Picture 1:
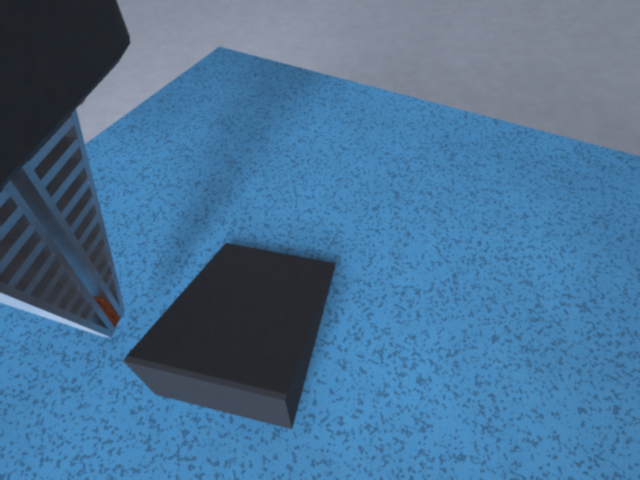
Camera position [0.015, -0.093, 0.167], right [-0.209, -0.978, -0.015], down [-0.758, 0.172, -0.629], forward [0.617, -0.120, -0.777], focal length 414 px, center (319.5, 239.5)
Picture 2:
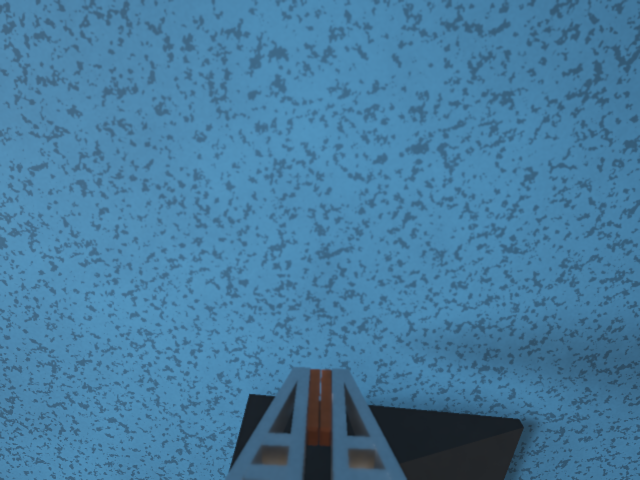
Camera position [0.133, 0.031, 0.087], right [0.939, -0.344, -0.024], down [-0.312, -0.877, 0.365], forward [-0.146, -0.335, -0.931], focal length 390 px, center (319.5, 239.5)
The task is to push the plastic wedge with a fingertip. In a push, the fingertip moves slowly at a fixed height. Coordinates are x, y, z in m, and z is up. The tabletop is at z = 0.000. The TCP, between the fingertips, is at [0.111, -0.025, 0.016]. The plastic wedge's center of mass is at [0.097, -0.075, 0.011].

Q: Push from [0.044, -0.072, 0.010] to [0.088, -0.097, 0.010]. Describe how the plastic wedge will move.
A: It slides, and turns counterclockwise by about 40° (seen from above).
